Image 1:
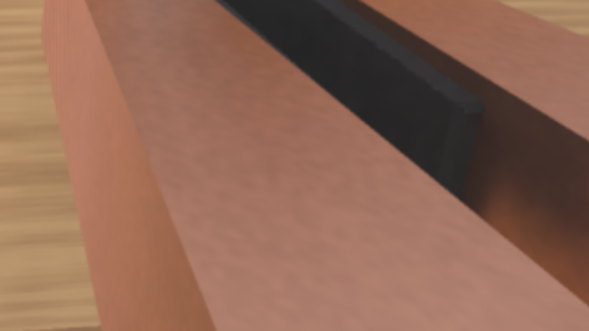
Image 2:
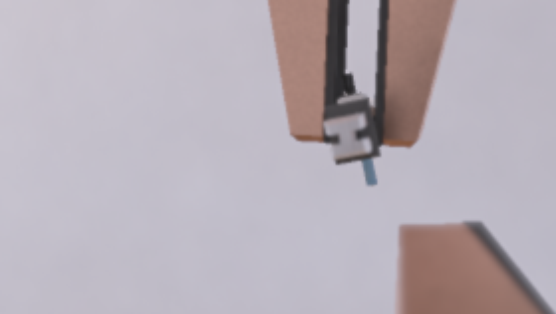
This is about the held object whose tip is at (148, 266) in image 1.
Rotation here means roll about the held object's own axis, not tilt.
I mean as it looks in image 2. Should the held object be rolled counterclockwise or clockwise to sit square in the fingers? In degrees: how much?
clockwise, 14 deg

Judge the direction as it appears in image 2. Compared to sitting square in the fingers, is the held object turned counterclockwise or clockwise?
counterclockwise

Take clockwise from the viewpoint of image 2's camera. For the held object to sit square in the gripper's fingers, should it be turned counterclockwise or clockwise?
clockwise

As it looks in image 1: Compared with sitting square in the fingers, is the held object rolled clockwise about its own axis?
yes
